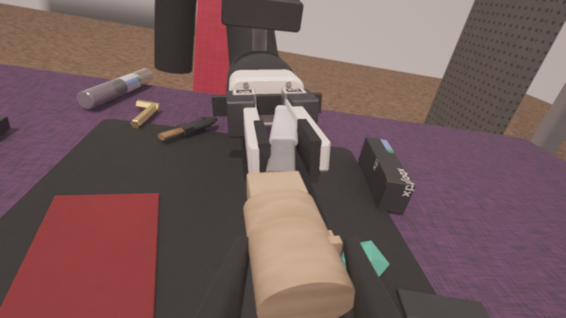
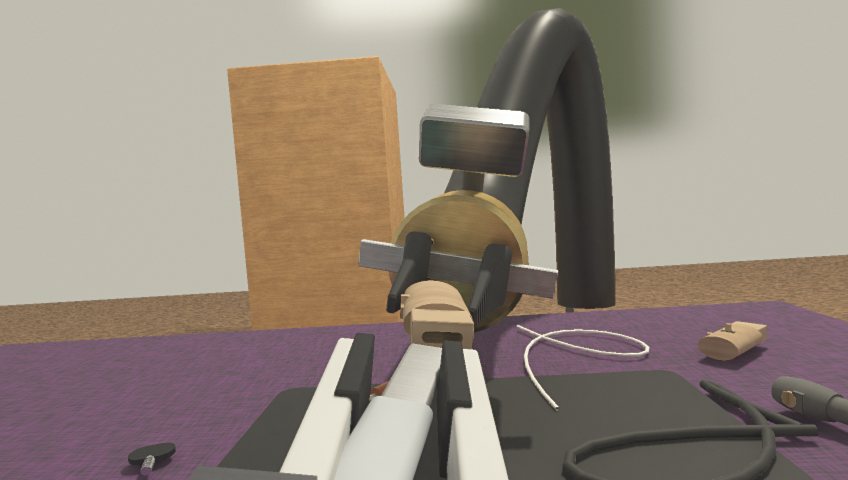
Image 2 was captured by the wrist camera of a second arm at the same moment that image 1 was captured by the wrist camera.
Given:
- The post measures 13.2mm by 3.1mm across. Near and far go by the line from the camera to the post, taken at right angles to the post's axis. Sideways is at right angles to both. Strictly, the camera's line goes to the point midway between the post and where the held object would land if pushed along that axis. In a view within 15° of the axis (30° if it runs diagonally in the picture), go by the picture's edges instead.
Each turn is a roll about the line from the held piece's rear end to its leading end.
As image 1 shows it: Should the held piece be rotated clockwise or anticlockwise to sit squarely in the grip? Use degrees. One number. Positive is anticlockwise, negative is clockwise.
4
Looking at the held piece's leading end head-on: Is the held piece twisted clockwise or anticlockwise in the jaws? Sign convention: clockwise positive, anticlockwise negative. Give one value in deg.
-4
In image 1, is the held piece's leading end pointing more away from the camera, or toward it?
Away
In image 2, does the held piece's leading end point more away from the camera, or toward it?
Toward
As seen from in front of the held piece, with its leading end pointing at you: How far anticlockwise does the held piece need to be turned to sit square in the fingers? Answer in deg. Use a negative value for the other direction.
-4
